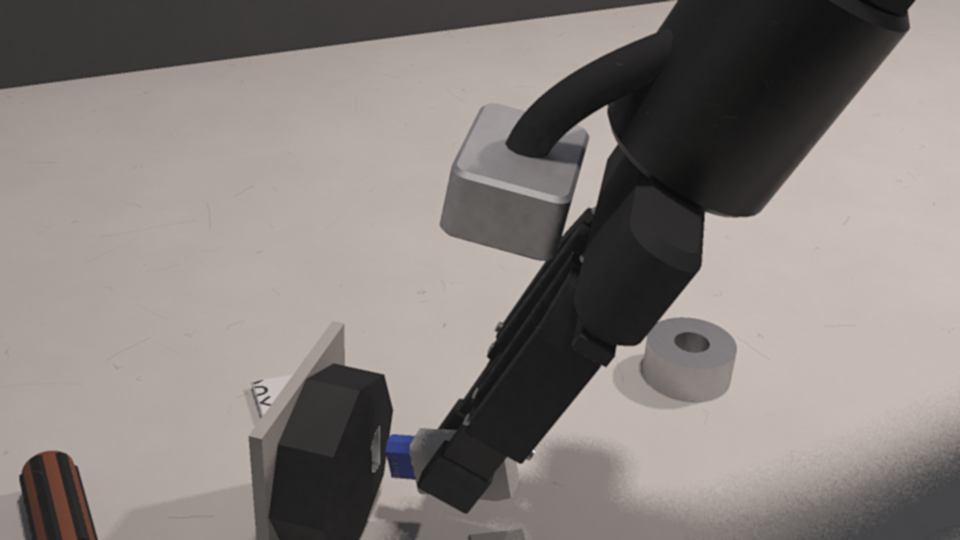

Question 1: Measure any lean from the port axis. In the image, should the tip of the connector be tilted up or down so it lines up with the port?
up
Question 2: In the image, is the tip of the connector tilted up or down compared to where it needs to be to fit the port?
down
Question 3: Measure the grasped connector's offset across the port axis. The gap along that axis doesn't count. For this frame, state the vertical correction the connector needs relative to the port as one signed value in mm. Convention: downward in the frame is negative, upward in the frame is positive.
+1 mm
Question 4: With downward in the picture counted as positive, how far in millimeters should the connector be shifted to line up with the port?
-1 mm
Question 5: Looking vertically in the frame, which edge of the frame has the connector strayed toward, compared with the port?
The bottom edge
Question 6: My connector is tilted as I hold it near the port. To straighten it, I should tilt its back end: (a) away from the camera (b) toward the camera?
a
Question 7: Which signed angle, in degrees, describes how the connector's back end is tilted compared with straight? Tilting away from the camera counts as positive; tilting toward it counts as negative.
-8°
